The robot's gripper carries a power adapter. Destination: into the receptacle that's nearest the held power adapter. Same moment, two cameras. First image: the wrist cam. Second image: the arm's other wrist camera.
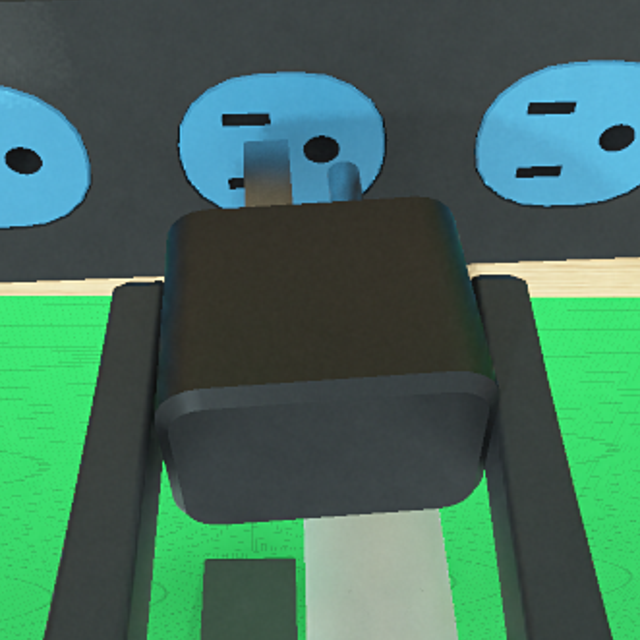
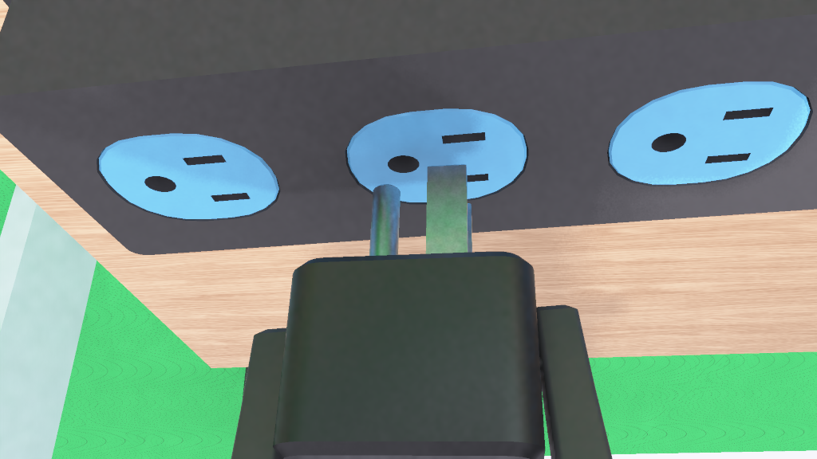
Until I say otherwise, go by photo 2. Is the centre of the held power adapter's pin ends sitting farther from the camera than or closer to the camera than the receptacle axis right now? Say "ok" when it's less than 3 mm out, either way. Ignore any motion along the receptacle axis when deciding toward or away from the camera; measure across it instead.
ok
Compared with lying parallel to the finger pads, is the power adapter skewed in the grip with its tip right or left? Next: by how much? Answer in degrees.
right, 4°
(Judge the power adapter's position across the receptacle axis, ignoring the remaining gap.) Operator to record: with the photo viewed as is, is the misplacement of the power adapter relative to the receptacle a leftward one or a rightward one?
Leftward
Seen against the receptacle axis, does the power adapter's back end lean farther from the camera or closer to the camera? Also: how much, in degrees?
0°
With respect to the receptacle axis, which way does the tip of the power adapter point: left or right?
right
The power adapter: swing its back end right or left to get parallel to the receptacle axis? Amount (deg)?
right, 2°
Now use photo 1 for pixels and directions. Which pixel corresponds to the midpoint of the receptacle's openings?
[282, 151]
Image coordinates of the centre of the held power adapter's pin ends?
[303, 173]
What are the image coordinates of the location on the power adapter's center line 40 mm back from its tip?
[325, 411]
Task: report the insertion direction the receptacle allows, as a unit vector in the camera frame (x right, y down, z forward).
[-0.04, -0.67, 0.74]
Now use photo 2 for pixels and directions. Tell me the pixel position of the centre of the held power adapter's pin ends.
[420, 188]
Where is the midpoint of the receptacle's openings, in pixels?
[436, 161]
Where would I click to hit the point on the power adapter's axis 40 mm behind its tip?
[415, 424]
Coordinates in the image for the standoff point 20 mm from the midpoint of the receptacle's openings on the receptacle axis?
[439, 265]
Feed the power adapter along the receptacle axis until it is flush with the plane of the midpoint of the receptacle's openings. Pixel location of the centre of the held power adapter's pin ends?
[420, 162]
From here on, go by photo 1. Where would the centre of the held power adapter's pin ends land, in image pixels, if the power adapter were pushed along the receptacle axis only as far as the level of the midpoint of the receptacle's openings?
[301, 150]
